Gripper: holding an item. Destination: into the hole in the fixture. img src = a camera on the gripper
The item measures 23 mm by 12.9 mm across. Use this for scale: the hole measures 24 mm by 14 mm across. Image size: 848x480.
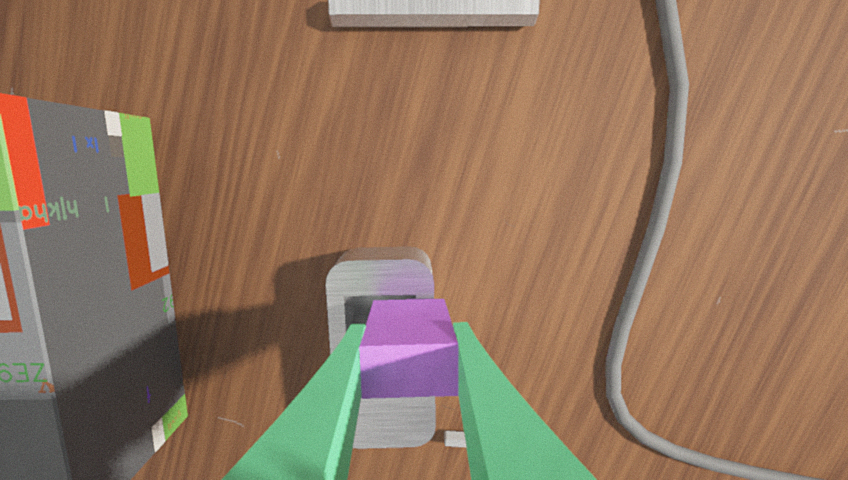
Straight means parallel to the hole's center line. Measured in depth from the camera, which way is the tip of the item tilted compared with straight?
Away from the camera
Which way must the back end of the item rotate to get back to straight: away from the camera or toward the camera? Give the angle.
Away from the camera, 4°
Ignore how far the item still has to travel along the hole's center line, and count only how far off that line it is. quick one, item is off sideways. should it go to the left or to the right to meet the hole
to the left
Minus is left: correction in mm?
-9.7 mm
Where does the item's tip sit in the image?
[409, 318]
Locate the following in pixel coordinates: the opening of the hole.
[380, 315]
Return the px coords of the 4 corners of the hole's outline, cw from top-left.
[343, 296], [415, 294], [416, 333], [345, 335]
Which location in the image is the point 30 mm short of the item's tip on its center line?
[409, 356]
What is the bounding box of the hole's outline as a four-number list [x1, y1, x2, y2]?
[343, 294, 416, 335]
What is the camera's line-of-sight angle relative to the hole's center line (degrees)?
22°
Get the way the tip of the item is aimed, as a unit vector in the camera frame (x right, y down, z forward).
[-0.03, -0.13, 0.99]
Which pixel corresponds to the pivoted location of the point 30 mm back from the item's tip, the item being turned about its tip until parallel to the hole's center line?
[408, 363]
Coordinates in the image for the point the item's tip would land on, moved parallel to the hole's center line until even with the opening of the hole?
[409, 315]
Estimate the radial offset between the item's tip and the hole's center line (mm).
9.7 mm
